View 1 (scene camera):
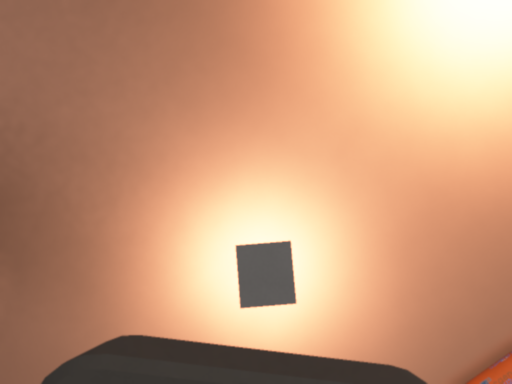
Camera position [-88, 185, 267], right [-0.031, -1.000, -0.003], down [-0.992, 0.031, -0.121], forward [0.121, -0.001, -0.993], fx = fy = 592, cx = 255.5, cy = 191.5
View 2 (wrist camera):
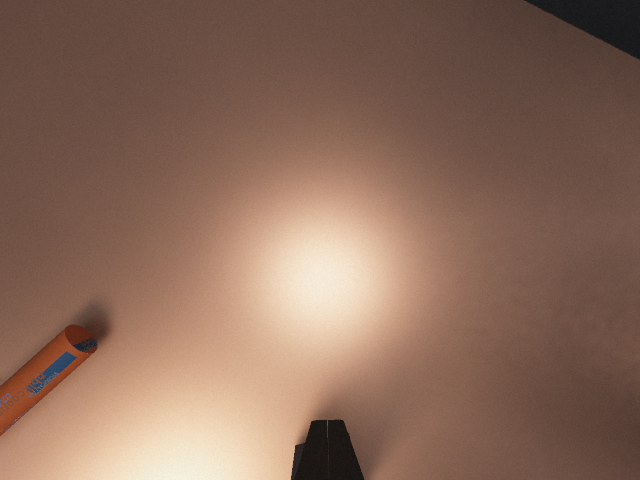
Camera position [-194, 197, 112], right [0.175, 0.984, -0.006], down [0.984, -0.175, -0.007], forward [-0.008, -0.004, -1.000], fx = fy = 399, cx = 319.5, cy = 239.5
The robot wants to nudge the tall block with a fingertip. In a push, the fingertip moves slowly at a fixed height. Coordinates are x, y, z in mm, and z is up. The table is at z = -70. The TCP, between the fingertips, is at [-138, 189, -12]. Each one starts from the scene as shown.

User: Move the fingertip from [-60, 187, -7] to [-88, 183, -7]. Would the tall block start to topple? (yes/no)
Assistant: yes

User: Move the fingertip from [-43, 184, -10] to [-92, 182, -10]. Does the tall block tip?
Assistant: Yes
